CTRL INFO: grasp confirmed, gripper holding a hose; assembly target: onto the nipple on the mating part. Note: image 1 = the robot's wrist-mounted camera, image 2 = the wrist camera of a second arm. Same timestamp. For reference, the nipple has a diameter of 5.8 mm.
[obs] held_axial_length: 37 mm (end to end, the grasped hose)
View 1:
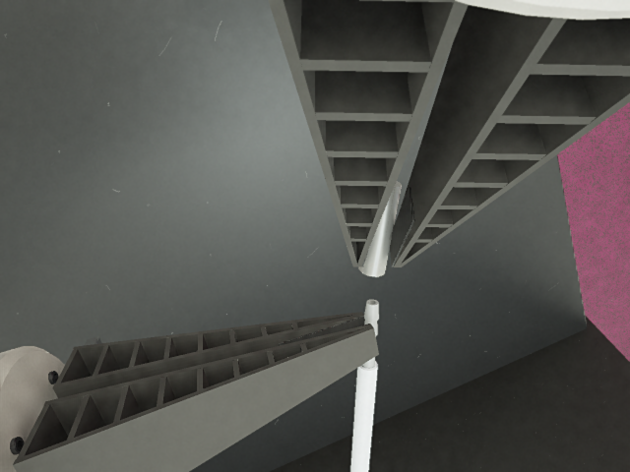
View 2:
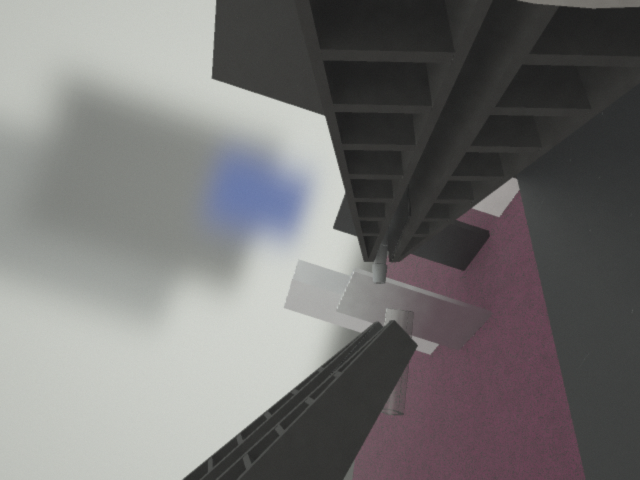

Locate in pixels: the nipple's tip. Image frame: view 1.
[372, 302]

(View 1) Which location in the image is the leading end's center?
[371, 270]

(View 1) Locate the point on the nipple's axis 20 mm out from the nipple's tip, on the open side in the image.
[376, 255]

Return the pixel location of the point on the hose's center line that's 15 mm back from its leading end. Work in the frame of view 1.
[377, 236]

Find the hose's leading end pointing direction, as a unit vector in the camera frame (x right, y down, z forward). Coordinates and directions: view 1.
[-0.10, 0.90, 0.42]

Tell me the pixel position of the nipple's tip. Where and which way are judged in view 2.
[379, 283]

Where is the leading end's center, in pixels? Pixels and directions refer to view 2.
[400, 310]

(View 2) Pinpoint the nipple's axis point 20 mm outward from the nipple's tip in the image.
[377, 337]

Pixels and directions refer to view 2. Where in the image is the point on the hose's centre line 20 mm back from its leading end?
[394, 364]

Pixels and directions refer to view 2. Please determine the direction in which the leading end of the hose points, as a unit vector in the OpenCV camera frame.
[0.14, -0.98, 0.16]

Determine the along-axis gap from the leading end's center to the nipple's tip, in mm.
9.3 mm

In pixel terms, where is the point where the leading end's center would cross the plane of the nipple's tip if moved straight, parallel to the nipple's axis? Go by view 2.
[400, 285]

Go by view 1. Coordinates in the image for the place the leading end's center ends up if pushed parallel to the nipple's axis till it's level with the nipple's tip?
[370, 291]

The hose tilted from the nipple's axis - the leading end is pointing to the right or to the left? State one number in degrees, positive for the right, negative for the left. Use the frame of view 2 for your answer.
+5

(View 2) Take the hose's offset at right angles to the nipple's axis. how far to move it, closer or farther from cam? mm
closer, 3.7 mm

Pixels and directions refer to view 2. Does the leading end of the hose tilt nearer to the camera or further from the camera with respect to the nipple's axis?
Nearer

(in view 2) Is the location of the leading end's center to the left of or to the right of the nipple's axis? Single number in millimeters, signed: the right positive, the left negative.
+8.0

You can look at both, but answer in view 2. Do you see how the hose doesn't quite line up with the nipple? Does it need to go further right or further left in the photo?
It needs to go further left.
